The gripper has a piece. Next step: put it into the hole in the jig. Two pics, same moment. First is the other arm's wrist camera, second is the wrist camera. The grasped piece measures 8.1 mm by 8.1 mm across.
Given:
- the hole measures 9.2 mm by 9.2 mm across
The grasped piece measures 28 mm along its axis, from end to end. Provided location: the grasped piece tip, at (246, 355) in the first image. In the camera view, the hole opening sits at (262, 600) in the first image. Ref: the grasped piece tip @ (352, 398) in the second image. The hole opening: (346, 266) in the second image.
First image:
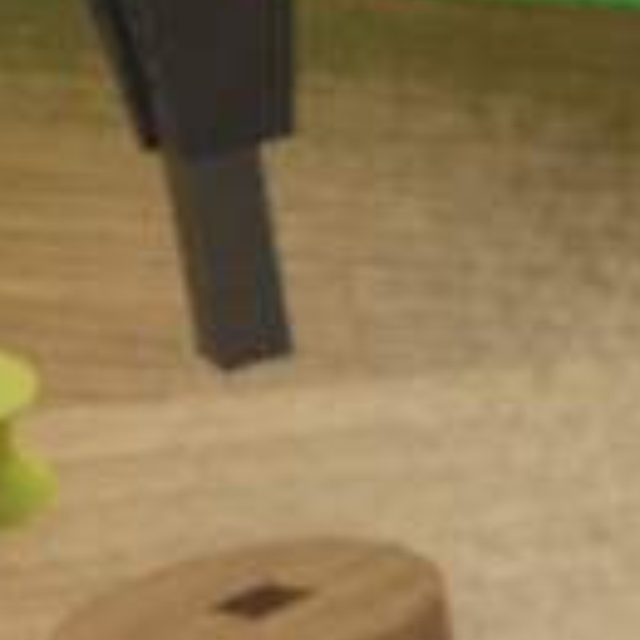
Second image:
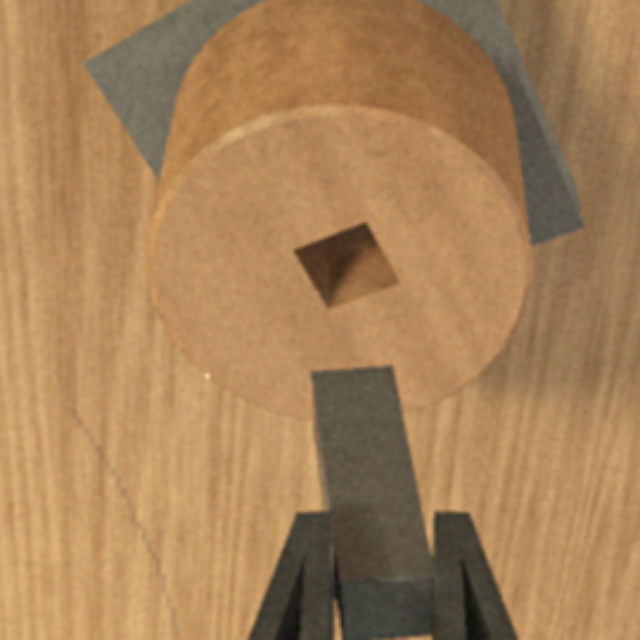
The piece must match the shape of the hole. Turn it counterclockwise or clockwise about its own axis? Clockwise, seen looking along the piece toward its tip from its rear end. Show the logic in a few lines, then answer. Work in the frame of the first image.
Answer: Across its tip, its midline runs from (210, 365) to (281, 344)
Matched to the hole, that would run from (219, 368) to (272, 341)
So it's rolled about 25° clockwise
Answer: Counterclockwise
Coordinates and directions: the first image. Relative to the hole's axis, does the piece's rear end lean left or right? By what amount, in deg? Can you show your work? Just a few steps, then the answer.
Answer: Tip at (246, 355)
20 mm back along its center line: (213, 172)
If it were straight, that would be at (209, 167)
The difference has a component of 3.2 px right
At about 9.77 px/mm, that's 3.2 / 9.77 = 0.3 mm
Its rear end leans asin(0.3 / 20) = 1° that way, so its tip points left
Answer: Right, 1°
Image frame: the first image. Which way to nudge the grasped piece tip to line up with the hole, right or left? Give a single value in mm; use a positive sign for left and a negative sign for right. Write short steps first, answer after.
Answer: Tip at (246, 355), hole at (262, 600)
Gap along the axis ≈ 27.2 mm
Pushed straight in, it lands at (293, 594)
Its miss has a component of 31.6 px right
Scale that way ≈ 9.17 px/mm
Offset = 31.6 / 9.17 = 3.4 mm
Answer: 3.4
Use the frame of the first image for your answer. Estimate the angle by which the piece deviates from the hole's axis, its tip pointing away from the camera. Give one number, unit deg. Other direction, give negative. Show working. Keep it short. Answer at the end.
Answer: If it were straight, the piece would be seen about 77° from end-on
It's seen about 70° from end-on
Its rear end leans 77 - 70 = 7° closer to the camera, so its tip points farther from the camera
Answer: 7
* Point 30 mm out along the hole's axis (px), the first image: (208, 335)
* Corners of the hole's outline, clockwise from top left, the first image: (203, 611), (262, 582), (320, 590), (261, 620)
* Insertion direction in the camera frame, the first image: [0.18, 0.93, 0.33]
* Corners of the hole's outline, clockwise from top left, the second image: (292, 249), (366, 221), (400, 283), (328, 310)
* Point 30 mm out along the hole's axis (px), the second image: (342, 441)
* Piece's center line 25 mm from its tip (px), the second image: (383, 584)
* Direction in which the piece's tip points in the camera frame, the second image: [-0.12, -0.70, 0.70]
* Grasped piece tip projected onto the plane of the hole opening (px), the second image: (355, 242)
